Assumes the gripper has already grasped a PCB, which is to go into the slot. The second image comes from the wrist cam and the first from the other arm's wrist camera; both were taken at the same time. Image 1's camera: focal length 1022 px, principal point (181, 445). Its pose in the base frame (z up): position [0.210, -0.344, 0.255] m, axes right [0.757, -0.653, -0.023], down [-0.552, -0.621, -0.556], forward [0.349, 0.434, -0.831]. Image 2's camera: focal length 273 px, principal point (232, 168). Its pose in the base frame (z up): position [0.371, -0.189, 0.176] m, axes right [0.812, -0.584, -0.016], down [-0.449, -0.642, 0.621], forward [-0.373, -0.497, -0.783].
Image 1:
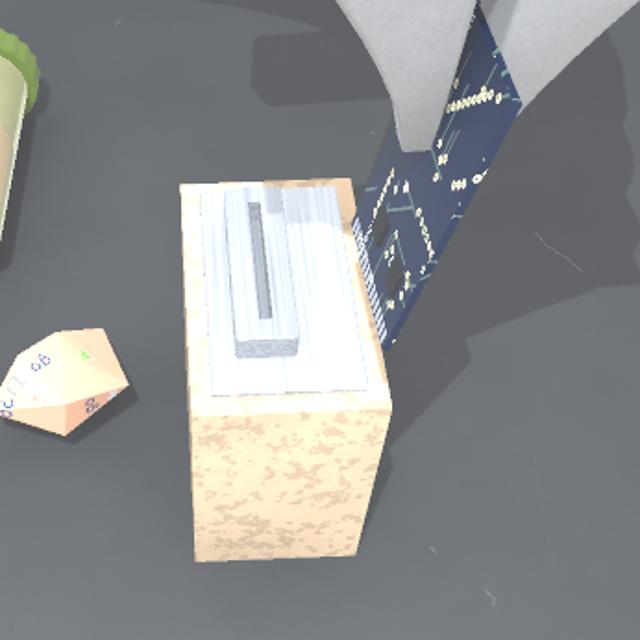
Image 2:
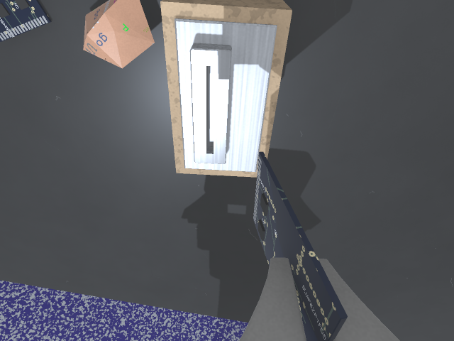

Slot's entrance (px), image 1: (259, 257)
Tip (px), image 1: (368, 285)
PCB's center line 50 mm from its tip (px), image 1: (465, 81)
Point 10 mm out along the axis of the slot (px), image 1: (261, 226)
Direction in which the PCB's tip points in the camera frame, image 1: [-0.19, 0.57, 0.80]
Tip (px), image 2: (257, 188)
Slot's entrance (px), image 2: (210, 114)
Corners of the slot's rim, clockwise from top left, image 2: (206, 65), (214, 66), (213, 154), (206, 153)
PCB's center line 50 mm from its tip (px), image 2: (308, 313)
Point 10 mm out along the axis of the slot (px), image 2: (208, 127)
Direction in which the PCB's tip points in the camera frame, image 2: [-0.20, -0.60, 0.77]
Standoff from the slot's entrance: 15 mm
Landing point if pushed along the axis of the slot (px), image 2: (255, 165)
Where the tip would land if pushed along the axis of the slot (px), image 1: (359, 332)

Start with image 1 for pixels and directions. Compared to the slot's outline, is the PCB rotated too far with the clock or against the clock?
against

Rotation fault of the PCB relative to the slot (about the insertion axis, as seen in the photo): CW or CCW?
CCW

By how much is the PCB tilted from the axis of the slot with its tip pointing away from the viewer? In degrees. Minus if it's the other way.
-4

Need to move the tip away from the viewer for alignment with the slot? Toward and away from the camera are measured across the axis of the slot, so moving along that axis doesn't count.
Yes

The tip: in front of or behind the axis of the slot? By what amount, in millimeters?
In front, 20 mm

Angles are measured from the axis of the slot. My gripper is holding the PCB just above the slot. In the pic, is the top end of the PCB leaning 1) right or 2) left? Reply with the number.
1

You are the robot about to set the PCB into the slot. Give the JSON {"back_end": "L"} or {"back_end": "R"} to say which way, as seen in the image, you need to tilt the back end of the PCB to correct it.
{"back_end": "L"}

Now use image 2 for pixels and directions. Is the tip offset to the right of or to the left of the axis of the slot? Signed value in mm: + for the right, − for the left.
19

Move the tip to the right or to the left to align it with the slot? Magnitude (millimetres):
Left, 19 mm
